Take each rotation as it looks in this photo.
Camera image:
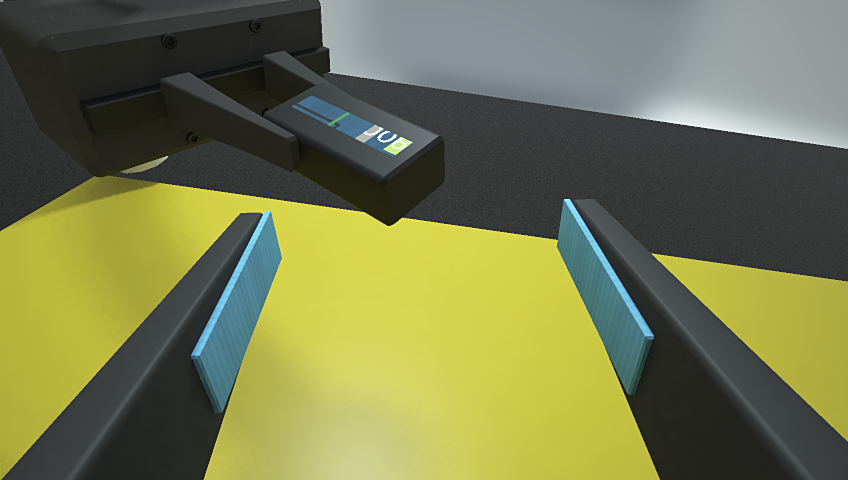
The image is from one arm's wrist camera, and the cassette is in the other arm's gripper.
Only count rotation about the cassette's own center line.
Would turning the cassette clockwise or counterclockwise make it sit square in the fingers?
clockwise
